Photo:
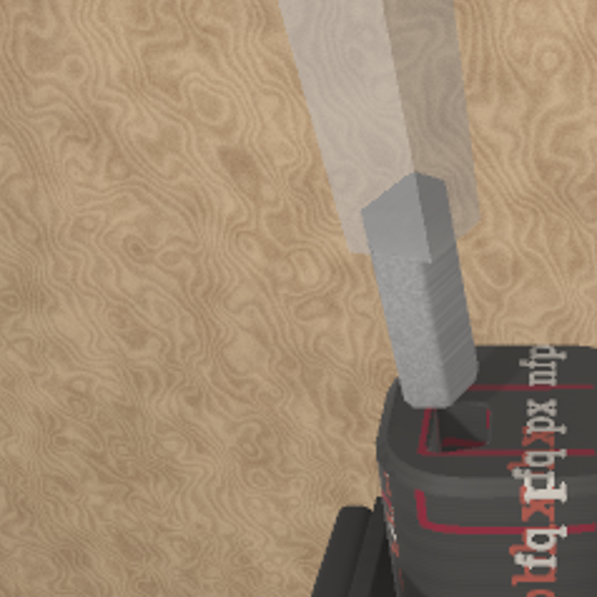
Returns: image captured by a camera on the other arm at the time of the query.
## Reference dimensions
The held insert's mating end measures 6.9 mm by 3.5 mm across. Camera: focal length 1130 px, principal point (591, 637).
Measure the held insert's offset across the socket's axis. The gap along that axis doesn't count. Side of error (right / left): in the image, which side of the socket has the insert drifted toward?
Left
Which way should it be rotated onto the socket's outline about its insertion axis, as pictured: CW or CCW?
CCW
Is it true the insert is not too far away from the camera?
No
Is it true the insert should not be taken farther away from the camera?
Yes
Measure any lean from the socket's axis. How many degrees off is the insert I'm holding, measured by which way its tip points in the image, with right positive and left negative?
5.4°
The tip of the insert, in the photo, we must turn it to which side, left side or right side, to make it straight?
left
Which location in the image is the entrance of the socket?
(460, 423)
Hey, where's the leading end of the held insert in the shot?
(446, 389)
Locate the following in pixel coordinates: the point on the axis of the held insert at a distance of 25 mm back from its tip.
(376, 41)
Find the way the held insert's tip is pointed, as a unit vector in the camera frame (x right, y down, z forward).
[0.09, 0.72, 0.69]
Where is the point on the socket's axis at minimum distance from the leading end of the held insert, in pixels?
(458, 397)
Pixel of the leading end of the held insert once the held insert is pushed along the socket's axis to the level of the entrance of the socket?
(449, 415)
